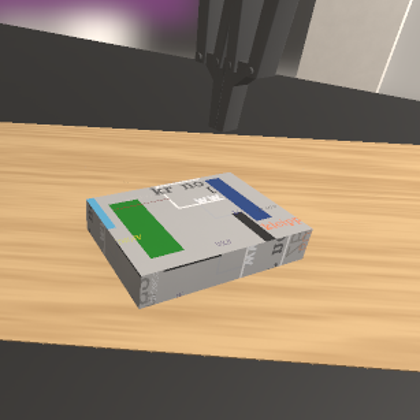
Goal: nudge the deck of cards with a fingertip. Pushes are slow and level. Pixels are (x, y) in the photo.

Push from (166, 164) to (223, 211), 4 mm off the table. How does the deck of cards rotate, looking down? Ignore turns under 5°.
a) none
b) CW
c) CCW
b

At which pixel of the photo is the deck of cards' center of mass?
(192, 228)

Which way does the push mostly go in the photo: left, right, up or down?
right
